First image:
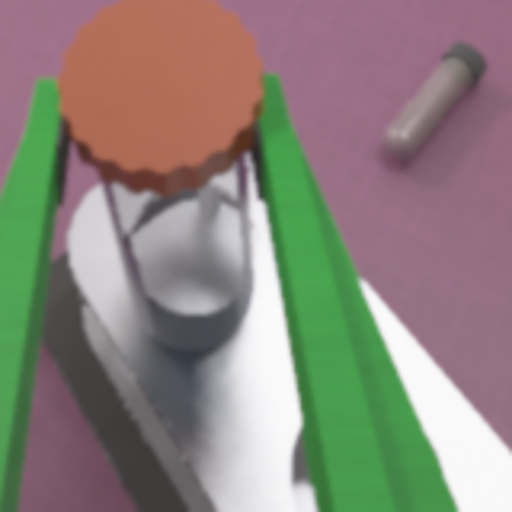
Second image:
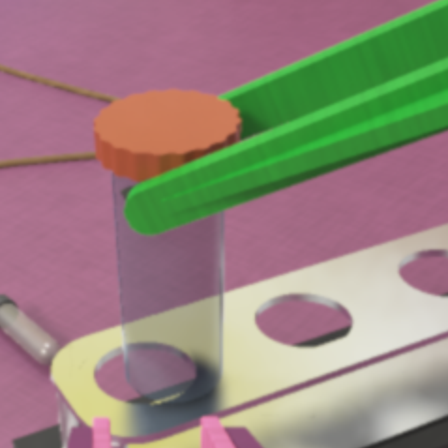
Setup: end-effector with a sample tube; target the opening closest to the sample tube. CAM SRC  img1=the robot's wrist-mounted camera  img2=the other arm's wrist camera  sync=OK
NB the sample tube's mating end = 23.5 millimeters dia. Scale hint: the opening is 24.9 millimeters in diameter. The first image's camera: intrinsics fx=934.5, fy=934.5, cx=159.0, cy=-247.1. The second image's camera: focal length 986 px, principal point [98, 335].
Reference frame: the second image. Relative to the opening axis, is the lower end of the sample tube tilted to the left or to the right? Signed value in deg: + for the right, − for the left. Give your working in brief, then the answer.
Lower end at [173, 373]
50 mm back along its center line: [168, 190]
If it were straight, that would be at [170, 185]
The difference has a component of 1.9 px to the left
At about 4.76 px/mm, that's 1.9 / 4.76 = 0.4 mm
Its tail end leans asin(0.4 / 50) = 0° that way
So: 0
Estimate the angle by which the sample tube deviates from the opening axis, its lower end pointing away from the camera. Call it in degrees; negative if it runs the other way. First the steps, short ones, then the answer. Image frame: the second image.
Lower end at [173, 373]
50 mm back along its center line: [168, 190]
If it were straight, that would be at [170, 185]
The difference has a component of 4.8 px nearer to the camera
At about 2.17 px/mm, that's 4.8 / 2.17 = 2.2 mm
Its tail end leans asin(2.2 / 50) = 3° that way, so its lower end points further from the camera
So: 3
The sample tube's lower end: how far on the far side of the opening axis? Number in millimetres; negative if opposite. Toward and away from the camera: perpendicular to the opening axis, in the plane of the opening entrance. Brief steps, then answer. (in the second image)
The second image: lower end at [173, 373], opening at [144, 371]
The first image: lower end at [192, 281], opening at [193, 243]
Let g be the gap along the axis, d the offset away from the second image's camera, and s the offset to the right in the second image
s ≈ 7.0 mm
In the second image it looks -0.6 mm out along the axis: 0.79 g + 0.61 d - 0.01 s = -0.6
In the first image it looks -0.7 mm across the axis (right is positive): 0.99 d + 0.14 s = -0.7
Solving: g = 0.6 mm, d = -1.7 mm
So: -1.7
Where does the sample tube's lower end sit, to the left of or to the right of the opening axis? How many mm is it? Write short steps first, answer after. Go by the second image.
Lower end at [173, 373], opening at [144, 371]
Gap along the axis ≈ 0.6 mm
Pushed straight in, it lands at [173, 375]
Its miss has a component of 29.0 px to the right
Scale that way ≈ 4.14 px/mm
Offset = 29.0 / 4.14 = 7.0 mm
So: 7.0 mm right
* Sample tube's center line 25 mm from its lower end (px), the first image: [181, 215]
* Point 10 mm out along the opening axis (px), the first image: [192, 217]
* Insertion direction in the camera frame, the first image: [0.05, 0.79, 0.61]
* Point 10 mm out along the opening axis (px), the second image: [143, 338]
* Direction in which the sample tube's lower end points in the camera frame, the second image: [0.07, 0.79, 0.61]
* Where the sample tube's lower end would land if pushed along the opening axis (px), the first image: [192, 283]
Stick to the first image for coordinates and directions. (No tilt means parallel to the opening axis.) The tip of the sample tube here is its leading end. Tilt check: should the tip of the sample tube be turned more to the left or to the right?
left
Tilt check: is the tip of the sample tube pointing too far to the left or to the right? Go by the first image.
right
